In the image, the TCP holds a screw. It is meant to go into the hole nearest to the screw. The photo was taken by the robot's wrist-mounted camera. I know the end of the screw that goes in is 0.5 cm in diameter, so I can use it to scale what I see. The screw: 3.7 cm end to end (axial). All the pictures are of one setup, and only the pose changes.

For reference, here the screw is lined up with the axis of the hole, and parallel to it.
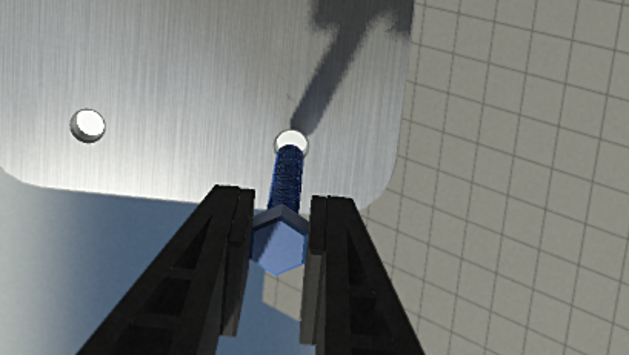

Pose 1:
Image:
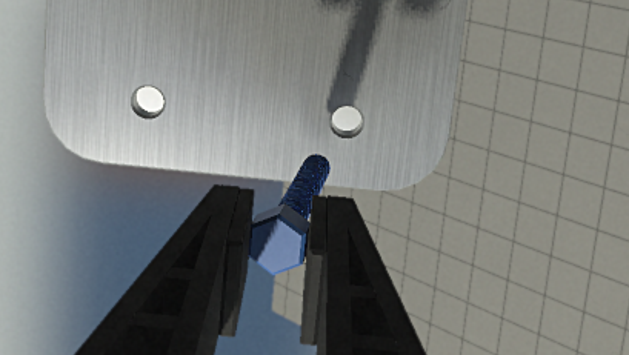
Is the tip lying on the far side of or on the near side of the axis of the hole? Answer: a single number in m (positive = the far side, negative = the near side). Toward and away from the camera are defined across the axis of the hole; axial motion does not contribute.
0.005
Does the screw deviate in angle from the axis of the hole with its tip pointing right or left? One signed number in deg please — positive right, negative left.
8
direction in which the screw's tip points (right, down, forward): [0.17, -0.17, 0.97]

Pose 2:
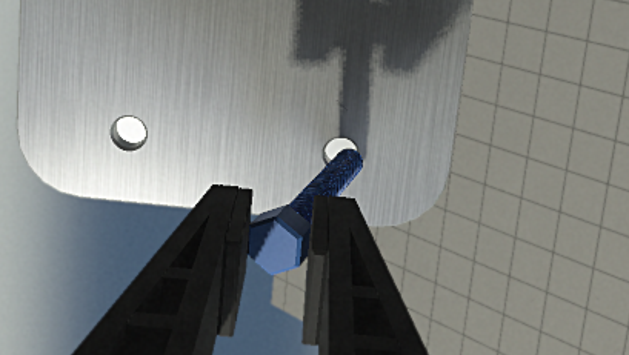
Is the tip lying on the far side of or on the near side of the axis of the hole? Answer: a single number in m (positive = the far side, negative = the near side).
0.001
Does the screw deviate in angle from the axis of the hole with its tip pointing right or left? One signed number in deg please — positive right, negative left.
17
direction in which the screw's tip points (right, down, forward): [0.33, -0.21, 0.92]
